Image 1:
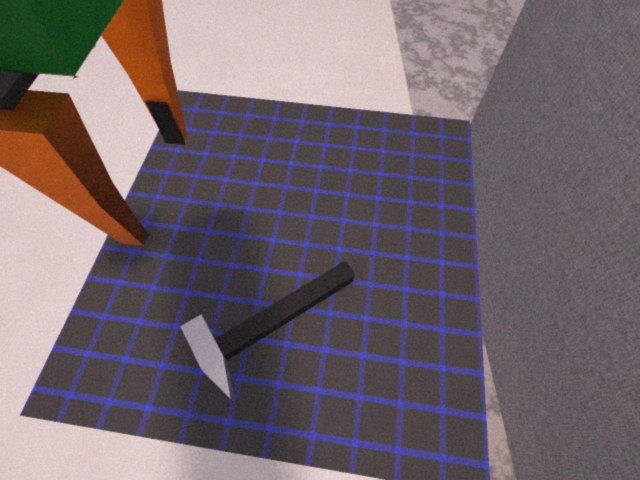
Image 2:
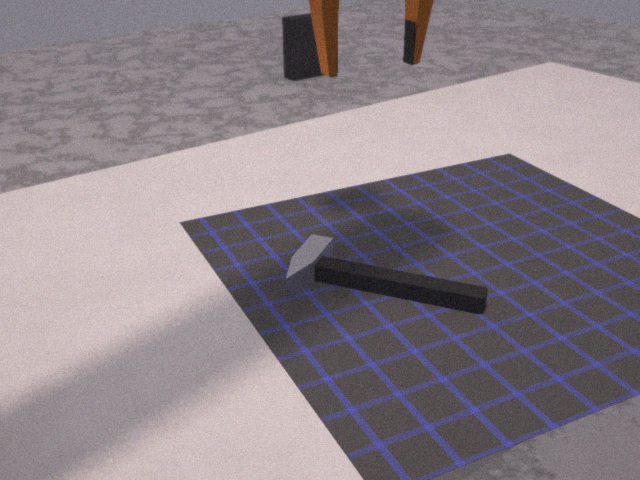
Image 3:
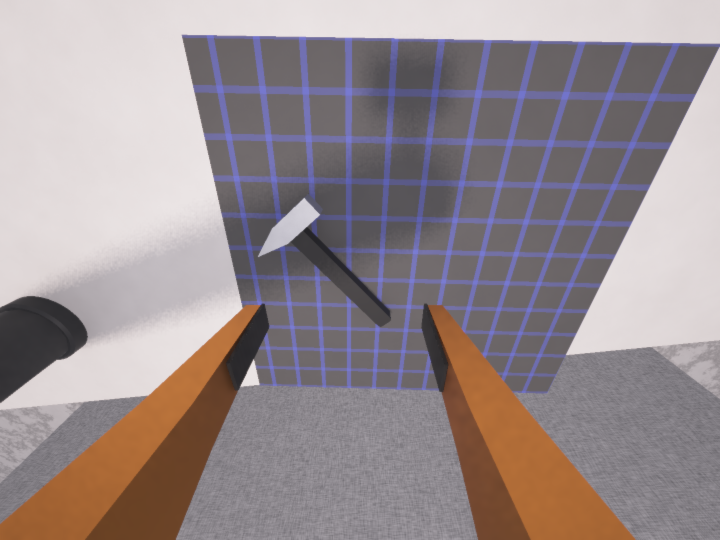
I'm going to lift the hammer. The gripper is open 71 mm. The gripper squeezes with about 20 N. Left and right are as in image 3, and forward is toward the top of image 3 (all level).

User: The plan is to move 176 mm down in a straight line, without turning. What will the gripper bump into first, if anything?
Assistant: The hammer
